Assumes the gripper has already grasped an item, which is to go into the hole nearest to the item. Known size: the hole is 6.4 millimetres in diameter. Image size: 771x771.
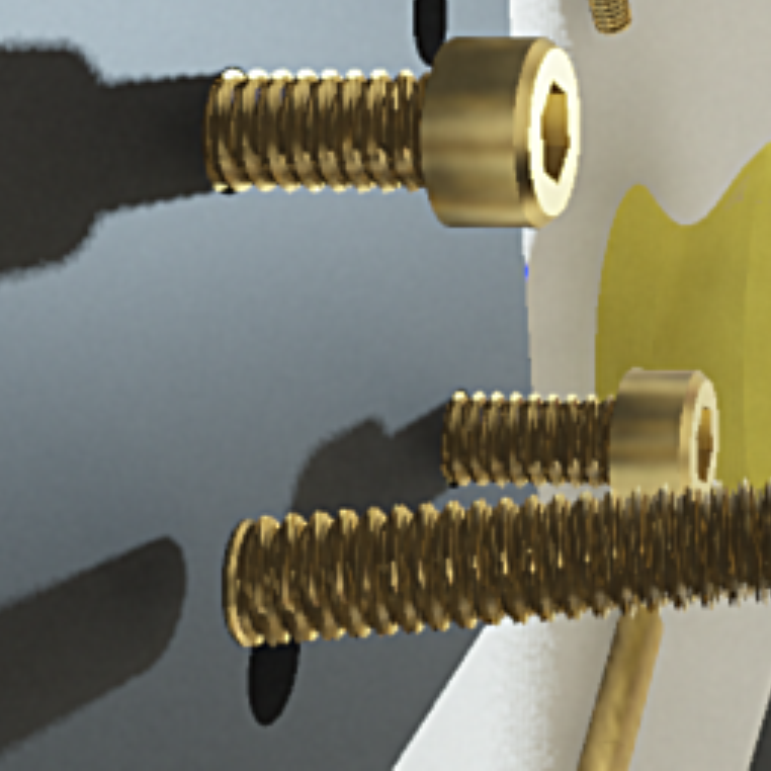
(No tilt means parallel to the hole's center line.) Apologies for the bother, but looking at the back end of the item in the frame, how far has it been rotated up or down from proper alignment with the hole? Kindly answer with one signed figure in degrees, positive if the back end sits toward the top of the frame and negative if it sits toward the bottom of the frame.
+6°
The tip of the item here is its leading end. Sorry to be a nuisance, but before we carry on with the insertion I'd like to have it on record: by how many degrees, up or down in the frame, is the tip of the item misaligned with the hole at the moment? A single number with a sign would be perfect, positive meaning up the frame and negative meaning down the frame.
-6°
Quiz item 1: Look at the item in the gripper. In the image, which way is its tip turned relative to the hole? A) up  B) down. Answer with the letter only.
B
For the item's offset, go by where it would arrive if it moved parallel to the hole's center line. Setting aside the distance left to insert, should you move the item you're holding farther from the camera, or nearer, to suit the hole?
Farther
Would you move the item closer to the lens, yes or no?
No
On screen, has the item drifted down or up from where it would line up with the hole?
Up
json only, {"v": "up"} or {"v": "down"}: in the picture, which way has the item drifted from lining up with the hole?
{"v": "up"}
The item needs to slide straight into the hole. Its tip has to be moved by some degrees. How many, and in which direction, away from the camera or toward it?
5 degrees, away from the camera.
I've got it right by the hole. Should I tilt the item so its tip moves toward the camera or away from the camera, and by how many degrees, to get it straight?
Tip away from the camera, 5°
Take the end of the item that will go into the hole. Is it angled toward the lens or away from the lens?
Toward the lens
